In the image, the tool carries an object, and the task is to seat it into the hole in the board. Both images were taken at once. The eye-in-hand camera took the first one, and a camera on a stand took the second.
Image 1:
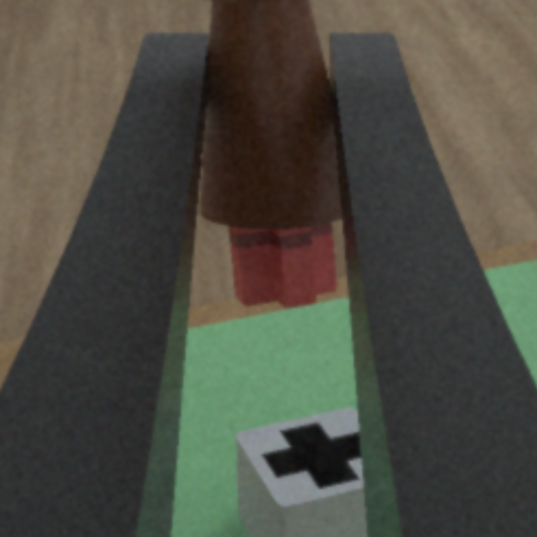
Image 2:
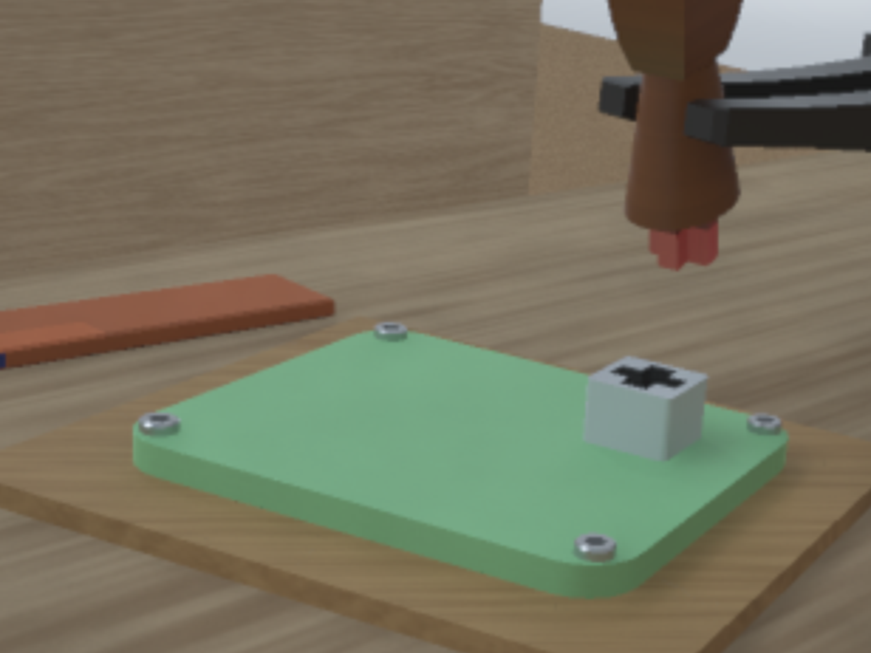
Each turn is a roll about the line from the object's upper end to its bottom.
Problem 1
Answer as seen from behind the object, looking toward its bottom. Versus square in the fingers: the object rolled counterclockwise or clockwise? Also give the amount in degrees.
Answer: 17° counterclockwise
